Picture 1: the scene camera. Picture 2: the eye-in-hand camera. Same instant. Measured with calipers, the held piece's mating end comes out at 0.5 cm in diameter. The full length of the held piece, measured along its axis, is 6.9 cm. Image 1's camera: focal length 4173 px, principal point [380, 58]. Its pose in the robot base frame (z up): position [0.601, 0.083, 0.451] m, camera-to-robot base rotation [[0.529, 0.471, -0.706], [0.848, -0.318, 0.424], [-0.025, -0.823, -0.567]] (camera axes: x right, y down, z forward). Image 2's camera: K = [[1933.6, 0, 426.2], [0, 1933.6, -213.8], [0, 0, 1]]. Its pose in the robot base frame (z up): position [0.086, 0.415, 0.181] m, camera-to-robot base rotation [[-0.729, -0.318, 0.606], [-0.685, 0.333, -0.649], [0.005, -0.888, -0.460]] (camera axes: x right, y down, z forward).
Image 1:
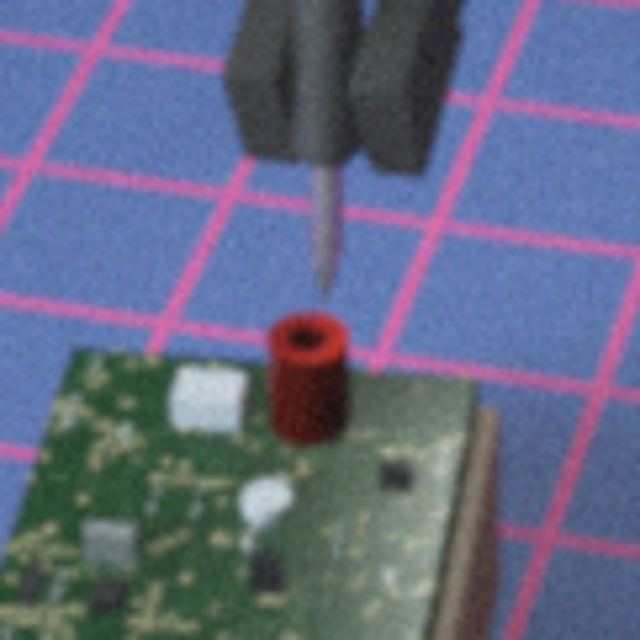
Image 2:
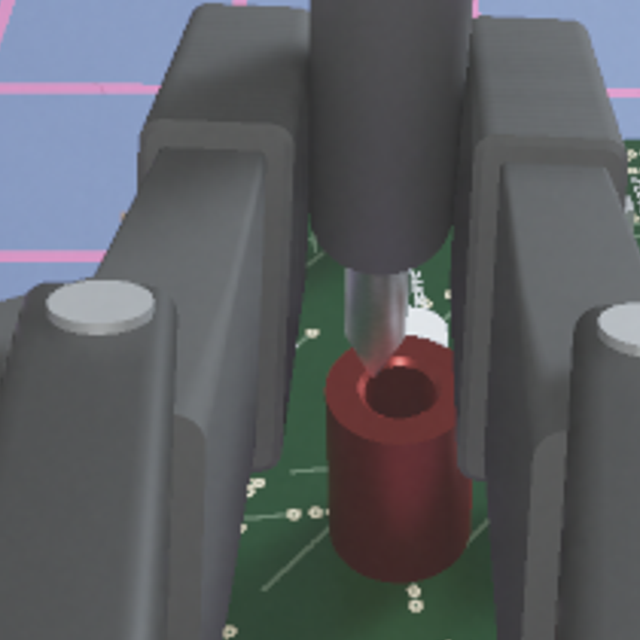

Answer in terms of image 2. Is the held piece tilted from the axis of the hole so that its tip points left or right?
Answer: left

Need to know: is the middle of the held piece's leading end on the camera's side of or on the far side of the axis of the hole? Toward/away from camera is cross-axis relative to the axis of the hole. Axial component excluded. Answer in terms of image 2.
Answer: camera's side

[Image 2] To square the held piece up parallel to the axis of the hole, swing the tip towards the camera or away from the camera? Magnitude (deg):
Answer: 17° towards

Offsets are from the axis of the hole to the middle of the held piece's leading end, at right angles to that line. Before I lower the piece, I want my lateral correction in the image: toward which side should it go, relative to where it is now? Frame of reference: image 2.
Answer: The right.

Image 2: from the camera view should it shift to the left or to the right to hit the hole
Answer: to the right
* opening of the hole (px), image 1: [307, 336]
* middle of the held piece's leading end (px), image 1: [325, 300]
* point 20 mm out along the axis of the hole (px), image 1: [302, 229]
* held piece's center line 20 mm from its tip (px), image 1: [327, 174]
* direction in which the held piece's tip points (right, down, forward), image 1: [-0.02, 0.95, 0.30]
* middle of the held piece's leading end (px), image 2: [373, 373]
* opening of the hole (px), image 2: [399, 387]
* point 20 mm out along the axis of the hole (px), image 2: [399, 201]
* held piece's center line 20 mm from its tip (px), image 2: [379, 240]
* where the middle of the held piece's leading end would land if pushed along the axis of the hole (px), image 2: [373, 415]
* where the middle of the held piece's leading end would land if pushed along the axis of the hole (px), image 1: [326, 325]

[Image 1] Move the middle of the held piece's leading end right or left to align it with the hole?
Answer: left

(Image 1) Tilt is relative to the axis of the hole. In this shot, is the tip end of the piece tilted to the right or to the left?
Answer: It's tilted to the left.
